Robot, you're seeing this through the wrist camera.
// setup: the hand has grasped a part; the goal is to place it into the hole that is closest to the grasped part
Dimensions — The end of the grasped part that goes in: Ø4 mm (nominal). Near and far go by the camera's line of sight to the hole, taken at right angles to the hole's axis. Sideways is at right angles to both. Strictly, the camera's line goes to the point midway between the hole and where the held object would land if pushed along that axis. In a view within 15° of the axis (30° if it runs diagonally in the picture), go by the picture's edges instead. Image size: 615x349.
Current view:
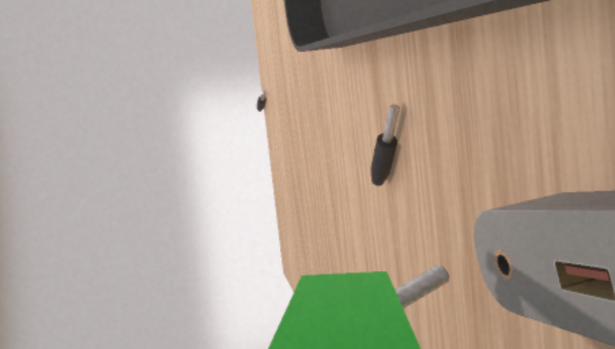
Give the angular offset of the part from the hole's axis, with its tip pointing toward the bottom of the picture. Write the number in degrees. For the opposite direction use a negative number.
-14
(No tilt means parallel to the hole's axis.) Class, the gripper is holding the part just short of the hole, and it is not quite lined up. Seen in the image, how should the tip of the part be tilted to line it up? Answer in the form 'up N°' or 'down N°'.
down 14°
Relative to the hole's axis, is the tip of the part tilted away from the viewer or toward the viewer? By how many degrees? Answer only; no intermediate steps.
Toward, 12°
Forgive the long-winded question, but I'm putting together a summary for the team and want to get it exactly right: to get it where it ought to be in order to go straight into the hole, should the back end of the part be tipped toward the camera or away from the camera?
Toward
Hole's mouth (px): (503, 264)
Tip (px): (445, 271)
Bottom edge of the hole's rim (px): (507, 275)
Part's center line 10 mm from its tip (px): (404, 295)
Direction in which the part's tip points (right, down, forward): [0.89, -0.41, 0.22]
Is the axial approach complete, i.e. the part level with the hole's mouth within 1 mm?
No
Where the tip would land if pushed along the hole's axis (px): (493, 258)
